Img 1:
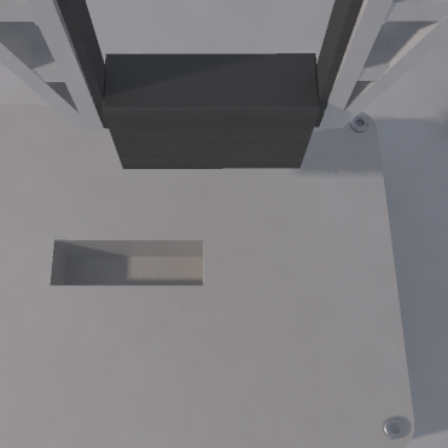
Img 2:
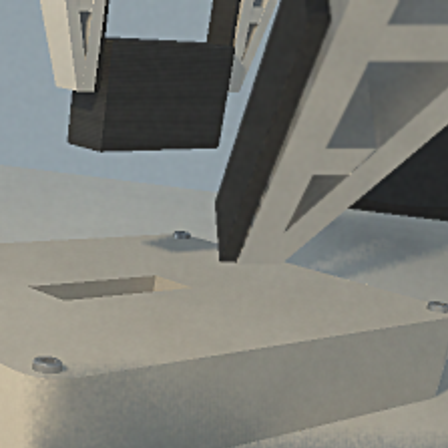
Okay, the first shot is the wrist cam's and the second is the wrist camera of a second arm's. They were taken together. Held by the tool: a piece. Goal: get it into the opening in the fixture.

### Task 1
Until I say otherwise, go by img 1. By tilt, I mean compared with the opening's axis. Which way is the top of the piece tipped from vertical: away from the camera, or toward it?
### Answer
toward
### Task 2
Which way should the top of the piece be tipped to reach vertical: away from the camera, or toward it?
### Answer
away
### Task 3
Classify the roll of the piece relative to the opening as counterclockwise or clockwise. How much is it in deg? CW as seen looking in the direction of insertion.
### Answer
0°
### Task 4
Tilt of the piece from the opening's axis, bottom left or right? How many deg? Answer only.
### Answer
Right, 2°
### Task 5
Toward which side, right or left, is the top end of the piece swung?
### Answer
left
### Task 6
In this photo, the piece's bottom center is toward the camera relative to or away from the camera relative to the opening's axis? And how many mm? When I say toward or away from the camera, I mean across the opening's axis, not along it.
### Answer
Away, 14.6 mm
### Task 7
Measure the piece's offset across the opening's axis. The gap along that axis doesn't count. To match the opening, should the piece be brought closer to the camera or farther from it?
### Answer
Closer
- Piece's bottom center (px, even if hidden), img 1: (211, 145)
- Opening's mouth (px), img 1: (128, 262)
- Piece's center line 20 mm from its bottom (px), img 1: (211, 87)
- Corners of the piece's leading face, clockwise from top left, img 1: (127, 123), (295, 123), (297, 167), (125, 168)
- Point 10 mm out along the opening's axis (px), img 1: (122, 248)
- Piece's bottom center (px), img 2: (144, 146)
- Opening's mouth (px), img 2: (113, 287)
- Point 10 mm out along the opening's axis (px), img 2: (118, 241)
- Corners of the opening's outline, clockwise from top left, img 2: (28, 286), (155, 275), (193, 287), (64, 300)
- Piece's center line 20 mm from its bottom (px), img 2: (157, 52)
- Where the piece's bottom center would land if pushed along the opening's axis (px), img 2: (129, 264)
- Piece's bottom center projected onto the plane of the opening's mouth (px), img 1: (208, 201)
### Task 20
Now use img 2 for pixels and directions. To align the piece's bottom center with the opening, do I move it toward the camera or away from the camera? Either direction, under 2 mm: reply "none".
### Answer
Toward
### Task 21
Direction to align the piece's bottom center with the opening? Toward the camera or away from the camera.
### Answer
Toward
